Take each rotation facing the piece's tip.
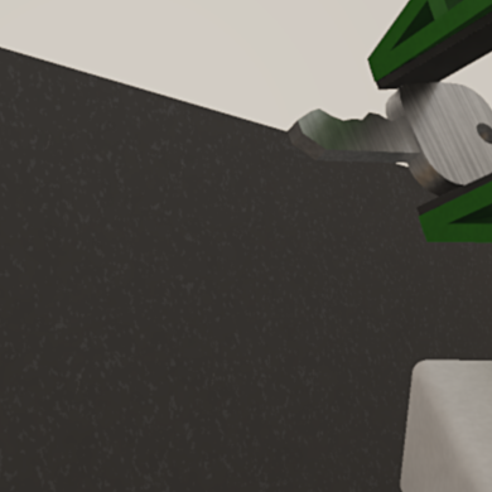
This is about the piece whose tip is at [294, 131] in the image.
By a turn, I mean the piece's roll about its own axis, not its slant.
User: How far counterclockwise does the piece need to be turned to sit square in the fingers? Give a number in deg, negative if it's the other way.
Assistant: -13
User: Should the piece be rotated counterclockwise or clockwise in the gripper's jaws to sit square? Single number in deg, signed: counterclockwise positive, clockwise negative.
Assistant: -13
